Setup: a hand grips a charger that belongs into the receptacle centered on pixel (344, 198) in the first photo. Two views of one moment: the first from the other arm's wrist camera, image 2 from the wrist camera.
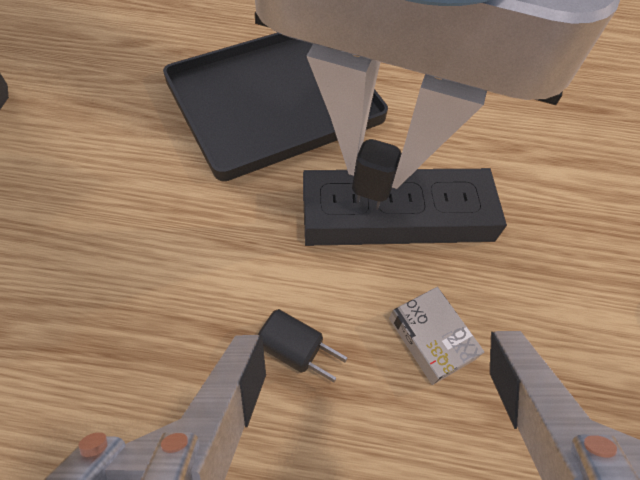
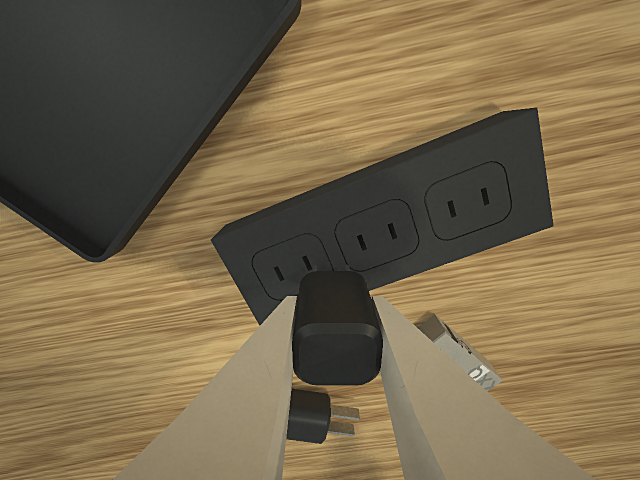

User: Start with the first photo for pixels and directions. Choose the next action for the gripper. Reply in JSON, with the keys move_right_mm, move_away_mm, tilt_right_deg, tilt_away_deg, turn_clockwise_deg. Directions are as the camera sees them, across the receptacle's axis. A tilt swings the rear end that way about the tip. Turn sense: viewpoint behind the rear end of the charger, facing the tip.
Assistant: {"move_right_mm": -15.4, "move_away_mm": 2.1, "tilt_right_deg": 0, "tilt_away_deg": 1, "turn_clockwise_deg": -22}
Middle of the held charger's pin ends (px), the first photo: (368, 203)
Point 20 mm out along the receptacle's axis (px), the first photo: (347, 179)
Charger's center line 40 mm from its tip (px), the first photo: (377, 163)
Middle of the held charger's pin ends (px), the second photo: (331, 271)
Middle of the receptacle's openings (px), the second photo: (293, 268)
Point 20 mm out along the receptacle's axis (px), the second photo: (288, 293)
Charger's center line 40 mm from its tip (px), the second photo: (335, 337)
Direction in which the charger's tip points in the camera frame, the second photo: [0.00, -0.36, 0.93]
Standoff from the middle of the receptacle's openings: 0.32 cm
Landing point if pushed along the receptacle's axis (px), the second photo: (330, 268)
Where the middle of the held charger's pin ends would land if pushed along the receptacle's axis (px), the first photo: (367, 205)
